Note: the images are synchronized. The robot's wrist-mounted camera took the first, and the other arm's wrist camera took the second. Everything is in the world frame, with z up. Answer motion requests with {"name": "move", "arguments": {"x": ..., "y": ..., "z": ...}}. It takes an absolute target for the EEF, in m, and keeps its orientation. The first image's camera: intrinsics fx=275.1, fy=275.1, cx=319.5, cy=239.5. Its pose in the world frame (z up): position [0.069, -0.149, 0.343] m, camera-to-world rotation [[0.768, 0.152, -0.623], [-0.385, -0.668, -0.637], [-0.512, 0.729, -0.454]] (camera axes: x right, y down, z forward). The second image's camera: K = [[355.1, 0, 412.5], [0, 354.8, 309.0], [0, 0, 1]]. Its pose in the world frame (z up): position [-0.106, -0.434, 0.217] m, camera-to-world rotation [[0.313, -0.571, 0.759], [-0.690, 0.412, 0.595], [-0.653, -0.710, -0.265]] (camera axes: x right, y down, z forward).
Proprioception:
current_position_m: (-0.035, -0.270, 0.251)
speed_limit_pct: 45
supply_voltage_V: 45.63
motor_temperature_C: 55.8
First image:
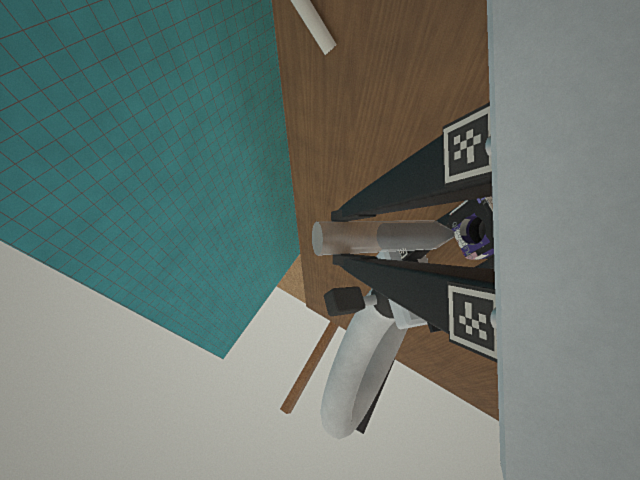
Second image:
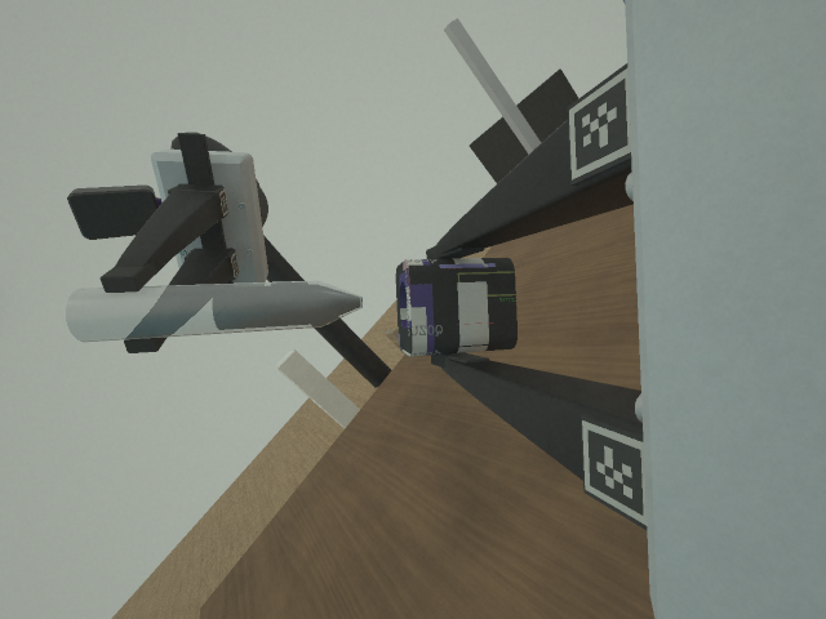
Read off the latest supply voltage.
45.63 V

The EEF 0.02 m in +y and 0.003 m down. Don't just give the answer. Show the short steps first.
Now at (-0.035, -0.270, 0.251)
Move by (0.000, 0.020, -0.003)
x: -0.035 + 0.000 = -0.035
y: -0.270 + 0.020 = -0.250
z: 0.251 - 0.003 = 0.248
=> {"name": "move", "arguments": {"x": -0.035, "y": -0.250, "z": 0.248}}
